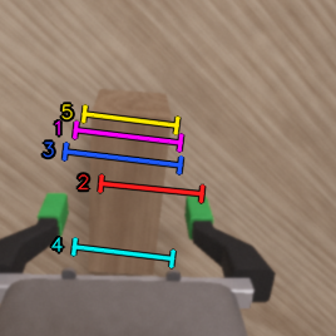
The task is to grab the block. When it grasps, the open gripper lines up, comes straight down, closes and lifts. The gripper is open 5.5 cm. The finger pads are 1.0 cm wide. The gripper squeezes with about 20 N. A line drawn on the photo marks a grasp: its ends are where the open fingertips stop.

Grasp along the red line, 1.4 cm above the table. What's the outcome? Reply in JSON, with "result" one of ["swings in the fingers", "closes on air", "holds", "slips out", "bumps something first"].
{"result": "bumps something first"}
